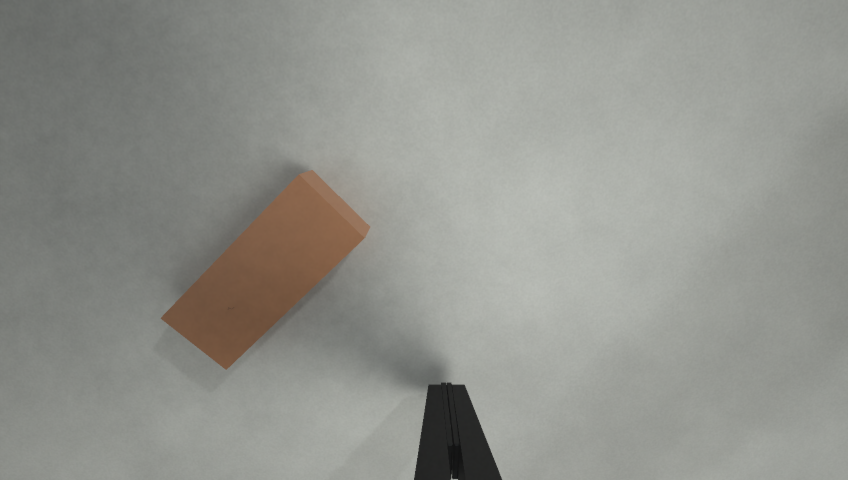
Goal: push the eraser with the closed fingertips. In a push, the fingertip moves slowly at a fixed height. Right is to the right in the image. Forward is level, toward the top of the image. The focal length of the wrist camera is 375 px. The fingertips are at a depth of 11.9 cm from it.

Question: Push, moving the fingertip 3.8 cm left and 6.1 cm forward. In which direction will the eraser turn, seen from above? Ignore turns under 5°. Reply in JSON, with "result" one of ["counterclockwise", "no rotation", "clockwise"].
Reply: {"result": "counterclockwise"}
